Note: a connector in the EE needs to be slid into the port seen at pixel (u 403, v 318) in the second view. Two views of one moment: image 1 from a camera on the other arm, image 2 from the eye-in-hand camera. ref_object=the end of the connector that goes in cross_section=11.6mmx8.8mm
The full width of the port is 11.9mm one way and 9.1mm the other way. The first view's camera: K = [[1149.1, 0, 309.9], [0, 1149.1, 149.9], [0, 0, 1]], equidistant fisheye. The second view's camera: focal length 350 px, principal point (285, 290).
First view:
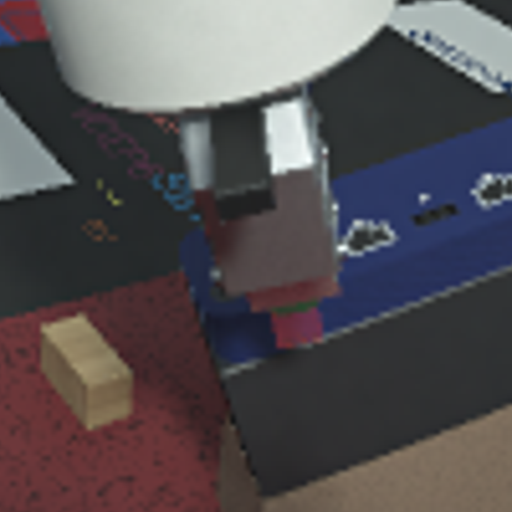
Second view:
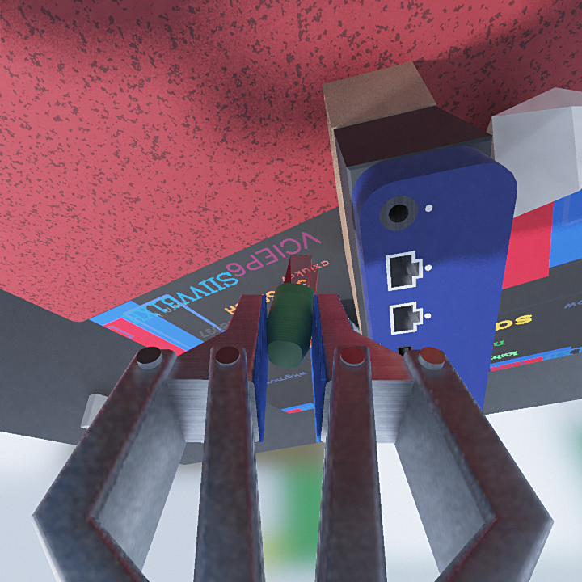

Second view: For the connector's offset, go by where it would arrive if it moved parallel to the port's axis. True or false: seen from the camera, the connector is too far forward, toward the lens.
True
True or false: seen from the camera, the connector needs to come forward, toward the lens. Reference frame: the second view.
False
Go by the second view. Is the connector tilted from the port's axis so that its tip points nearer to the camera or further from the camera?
Nearer
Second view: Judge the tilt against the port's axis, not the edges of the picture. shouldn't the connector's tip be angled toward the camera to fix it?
no
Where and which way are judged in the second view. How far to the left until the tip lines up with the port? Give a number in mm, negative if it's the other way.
-30
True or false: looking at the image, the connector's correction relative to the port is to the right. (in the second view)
True
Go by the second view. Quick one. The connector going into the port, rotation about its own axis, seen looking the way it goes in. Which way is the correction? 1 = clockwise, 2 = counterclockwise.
2
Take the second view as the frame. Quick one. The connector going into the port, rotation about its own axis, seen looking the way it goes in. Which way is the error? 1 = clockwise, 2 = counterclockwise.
1
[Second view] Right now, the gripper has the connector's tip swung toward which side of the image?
Right
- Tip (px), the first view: (299, 336)
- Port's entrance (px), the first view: (368, 239)
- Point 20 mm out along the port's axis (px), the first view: (356, 182)
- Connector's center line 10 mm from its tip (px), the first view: (295, 310)
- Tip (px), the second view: (301, 269)
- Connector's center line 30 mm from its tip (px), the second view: (287, 339)
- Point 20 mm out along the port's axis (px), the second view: (418, 360)
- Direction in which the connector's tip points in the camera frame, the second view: [0.15, -0.64, 0.76]
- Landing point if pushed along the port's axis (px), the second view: (301, 264)
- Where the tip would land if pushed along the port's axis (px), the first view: (302, 345)
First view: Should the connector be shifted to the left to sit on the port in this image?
No
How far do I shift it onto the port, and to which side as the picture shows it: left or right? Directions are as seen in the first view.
24 mm to the right
